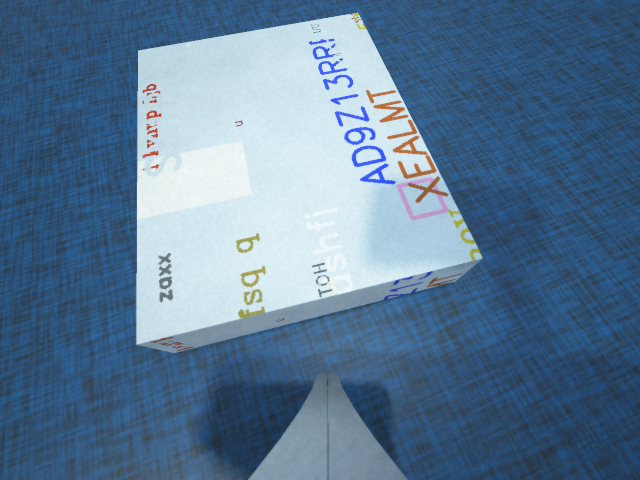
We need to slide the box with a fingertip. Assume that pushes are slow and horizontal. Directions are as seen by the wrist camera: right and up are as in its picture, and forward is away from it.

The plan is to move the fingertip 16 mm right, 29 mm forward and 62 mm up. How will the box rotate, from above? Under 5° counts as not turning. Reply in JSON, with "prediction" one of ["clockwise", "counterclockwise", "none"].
{"prediction": "counterclockwise"}

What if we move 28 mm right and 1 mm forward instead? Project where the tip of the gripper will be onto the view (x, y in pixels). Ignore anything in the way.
(417, 381)

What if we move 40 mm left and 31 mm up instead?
(196, 281)
